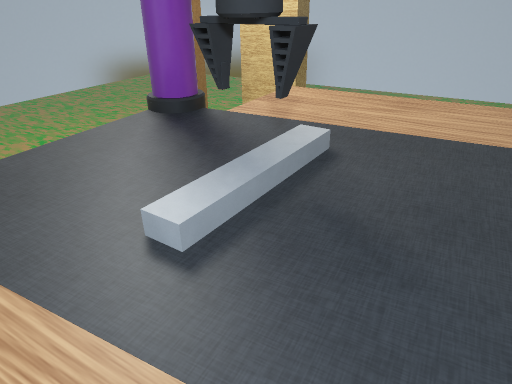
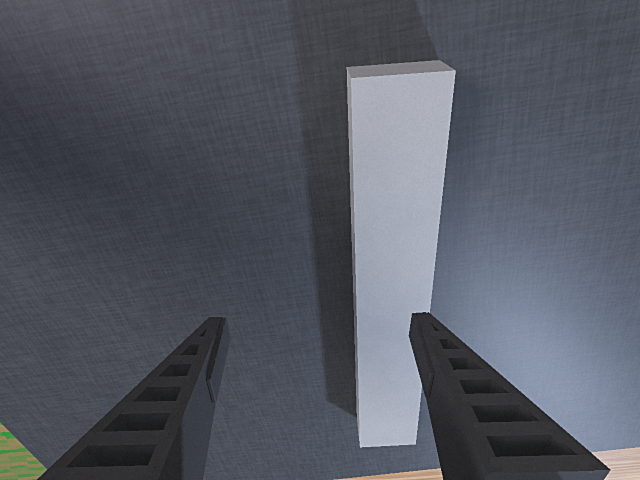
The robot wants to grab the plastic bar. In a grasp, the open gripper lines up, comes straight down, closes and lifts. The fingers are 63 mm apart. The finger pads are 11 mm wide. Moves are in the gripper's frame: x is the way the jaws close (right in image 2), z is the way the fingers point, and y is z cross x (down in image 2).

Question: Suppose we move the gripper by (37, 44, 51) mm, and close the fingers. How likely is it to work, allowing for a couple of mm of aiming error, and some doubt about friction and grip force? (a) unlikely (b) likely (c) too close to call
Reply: b

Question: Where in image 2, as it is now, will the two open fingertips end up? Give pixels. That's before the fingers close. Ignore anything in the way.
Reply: (329, 315) and (452, 312)
